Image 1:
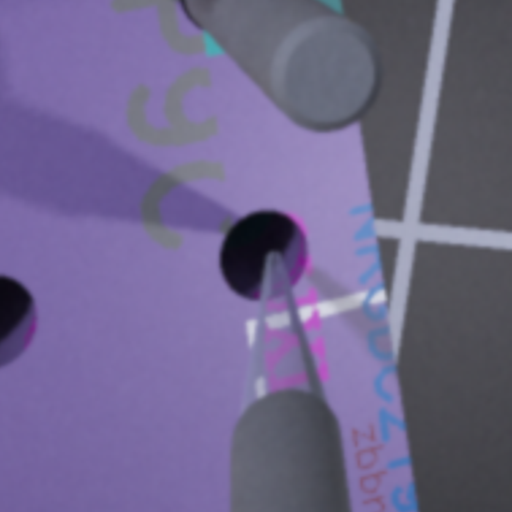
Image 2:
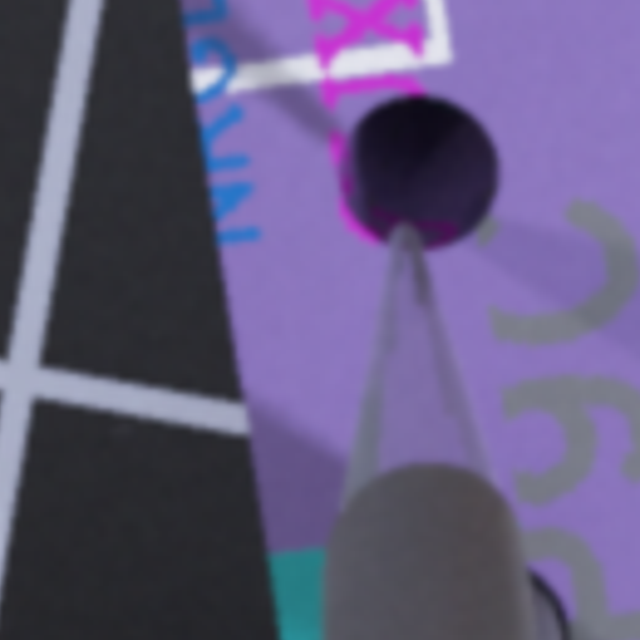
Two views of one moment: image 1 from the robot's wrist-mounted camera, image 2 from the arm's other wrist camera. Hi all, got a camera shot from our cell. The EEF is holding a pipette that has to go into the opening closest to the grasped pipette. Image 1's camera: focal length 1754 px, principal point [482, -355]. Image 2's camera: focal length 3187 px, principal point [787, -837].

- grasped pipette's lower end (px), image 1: [274, 259]
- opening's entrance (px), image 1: [263, 255]
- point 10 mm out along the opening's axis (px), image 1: [278, 278]
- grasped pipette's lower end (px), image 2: [404, 238]
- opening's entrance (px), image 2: [418, 172]
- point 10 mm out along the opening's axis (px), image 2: [399, 237]
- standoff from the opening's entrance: 0.70 cm
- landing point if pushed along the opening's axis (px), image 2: [418, 193]
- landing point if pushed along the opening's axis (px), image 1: [264, 243]
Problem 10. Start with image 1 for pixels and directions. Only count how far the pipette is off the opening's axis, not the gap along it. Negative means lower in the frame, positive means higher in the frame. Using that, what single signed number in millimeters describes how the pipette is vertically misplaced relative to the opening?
+1.3 mm
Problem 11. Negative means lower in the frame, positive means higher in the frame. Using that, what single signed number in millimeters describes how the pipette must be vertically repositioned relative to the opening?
-1.3 mm
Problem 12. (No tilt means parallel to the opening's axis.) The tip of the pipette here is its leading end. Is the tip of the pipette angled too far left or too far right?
Too far right
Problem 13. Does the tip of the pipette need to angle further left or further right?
Further left
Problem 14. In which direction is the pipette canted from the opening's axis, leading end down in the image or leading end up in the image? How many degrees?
5 deg up
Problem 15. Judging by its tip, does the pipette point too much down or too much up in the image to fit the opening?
up
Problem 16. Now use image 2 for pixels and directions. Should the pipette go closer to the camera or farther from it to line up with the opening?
Closer
